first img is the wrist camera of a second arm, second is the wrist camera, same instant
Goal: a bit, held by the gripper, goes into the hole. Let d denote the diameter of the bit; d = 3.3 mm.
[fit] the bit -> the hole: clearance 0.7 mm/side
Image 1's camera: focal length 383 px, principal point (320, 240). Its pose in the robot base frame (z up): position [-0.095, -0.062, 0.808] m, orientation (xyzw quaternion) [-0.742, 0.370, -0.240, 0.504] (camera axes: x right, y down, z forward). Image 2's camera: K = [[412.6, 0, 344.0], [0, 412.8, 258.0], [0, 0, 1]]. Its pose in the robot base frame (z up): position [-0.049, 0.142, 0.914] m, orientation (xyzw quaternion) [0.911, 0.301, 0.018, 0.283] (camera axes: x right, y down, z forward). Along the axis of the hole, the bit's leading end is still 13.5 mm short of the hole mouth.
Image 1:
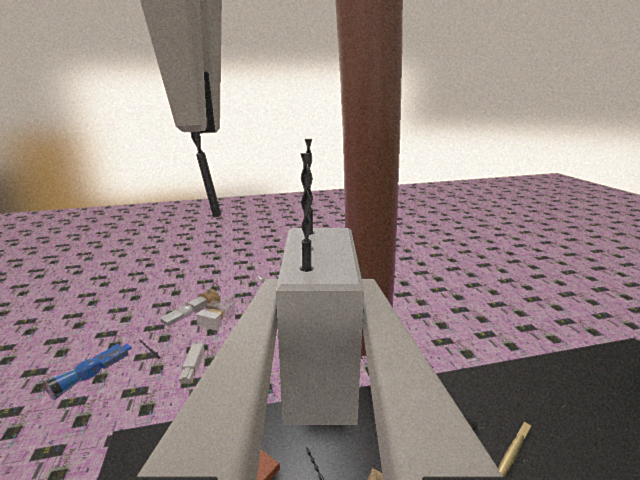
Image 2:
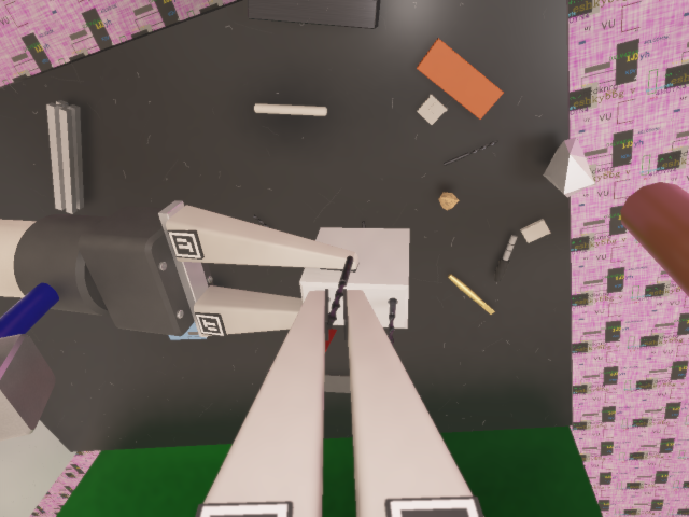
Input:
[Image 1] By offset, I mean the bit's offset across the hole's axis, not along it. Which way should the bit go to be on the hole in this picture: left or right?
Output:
right
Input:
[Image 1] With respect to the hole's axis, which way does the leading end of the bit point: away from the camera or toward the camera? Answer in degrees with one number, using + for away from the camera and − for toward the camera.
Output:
-2
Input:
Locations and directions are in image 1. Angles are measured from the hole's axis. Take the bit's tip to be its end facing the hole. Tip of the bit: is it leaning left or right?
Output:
Right.
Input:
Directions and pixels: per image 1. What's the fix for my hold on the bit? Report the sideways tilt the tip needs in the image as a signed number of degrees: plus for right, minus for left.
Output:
-9°
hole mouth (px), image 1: (308, 248)
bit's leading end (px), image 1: (217, 216)
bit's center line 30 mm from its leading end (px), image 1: (195, 134)
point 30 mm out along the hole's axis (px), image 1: (307, 172)
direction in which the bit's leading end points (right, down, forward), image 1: [0.16, 0.92, 0.36]
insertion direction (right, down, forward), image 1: [0.00, 0.93, 0.38]
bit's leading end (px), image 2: (350, 259)
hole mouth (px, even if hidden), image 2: (358, 300)
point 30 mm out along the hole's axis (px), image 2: (351, 342)
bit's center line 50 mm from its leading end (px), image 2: (331, 320)
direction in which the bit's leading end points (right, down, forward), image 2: [0.13, -0.40, 0.91]
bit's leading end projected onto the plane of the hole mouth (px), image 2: (353, 243)
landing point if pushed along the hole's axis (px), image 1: (220, 249)
